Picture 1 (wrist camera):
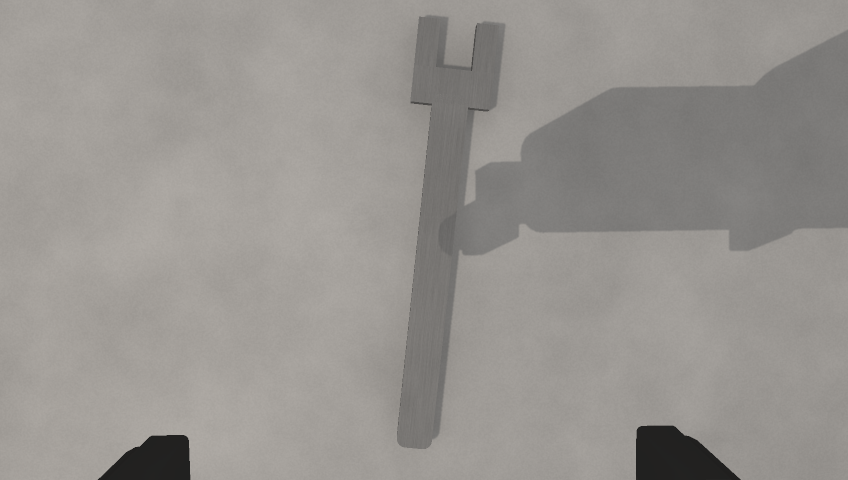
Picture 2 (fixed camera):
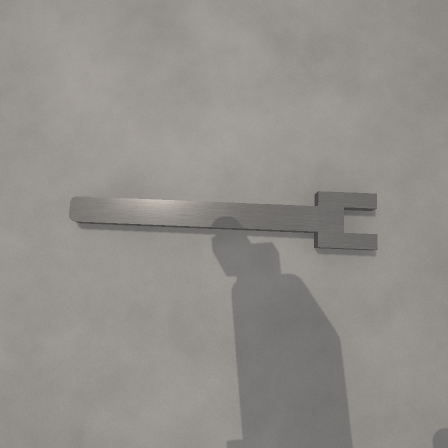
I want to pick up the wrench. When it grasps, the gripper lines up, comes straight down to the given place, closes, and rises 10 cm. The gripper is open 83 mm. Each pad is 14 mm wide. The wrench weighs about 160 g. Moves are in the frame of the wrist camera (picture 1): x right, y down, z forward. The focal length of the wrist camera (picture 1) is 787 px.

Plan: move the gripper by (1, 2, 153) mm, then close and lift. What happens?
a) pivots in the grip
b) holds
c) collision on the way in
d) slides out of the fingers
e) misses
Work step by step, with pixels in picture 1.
Open fingertips: (313, 361) and (531, 357)
Their height above the table: 13 mm
Way in: clear.
Between the pads: nothing. They close 5 mm short of it.
Answer: e
